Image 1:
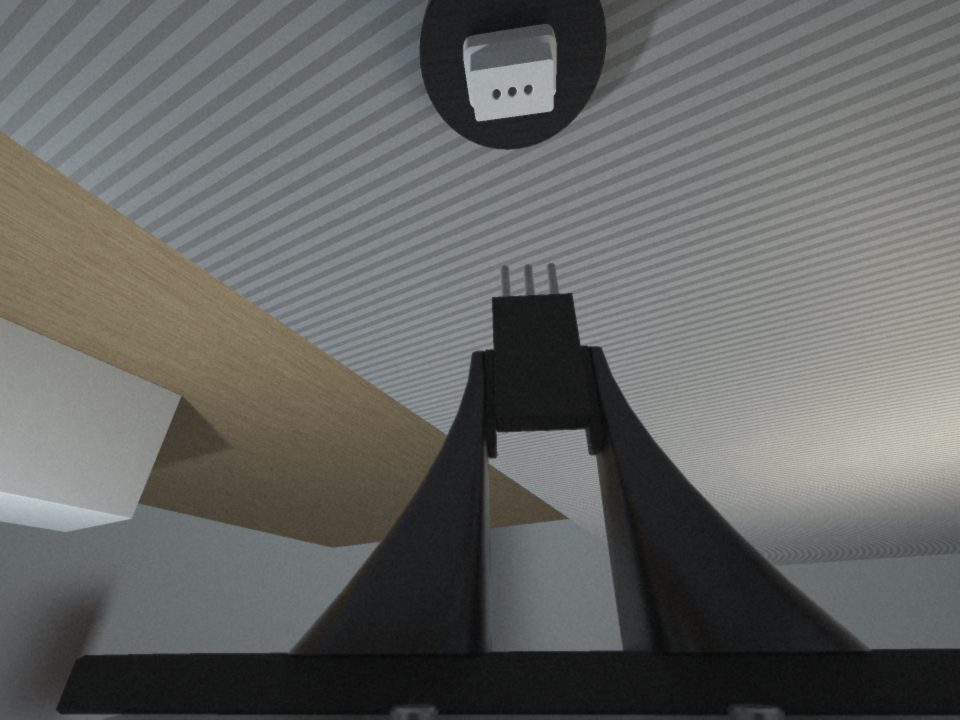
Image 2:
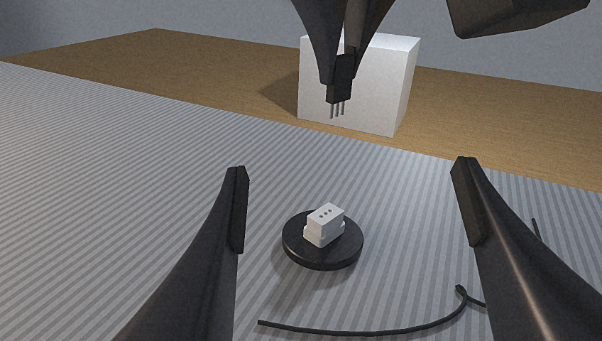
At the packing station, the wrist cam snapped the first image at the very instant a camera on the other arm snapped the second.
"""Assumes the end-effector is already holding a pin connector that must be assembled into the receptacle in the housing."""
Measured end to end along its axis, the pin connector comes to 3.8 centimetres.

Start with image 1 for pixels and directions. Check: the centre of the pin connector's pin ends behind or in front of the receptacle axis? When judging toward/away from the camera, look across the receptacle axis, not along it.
In front
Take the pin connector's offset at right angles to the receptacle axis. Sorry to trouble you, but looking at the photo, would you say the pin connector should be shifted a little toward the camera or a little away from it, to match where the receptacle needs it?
away
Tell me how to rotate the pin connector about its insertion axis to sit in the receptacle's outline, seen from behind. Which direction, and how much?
Counterclockwise, 4 degrees
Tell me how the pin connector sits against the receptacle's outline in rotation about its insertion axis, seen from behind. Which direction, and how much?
Clockwise, 4 degrees
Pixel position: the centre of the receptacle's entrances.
[512, 92]
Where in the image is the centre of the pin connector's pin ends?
[527, 267]
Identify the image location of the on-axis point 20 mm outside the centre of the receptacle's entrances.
[515, 126]
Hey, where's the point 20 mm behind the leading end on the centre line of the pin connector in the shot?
[534, 341]
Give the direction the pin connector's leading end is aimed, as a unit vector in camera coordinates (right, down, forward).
[-0.01, -0.84, 0.54]
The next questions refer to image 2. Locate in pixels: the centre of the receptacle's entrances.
[325, 213]
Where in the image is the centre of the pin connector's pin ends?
[336, 116]
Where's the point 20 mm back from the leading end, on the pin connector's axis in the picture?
[339, 85]
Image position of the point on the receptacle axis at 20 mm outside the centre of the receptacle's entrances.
[328, 191]
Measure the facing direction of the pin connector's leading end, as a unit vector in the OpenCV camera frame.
[-0.04, 0.86, 0.51]
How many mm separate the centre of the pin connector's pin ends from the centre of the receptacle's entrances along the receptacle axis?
77.6 mm
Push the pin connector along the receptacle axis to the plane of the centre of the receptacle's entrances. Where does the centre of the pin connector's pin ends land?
[327, 213]
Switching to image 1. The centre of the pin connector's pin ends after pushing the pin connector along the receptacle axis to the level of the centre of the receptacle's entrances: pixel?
[511, 89]
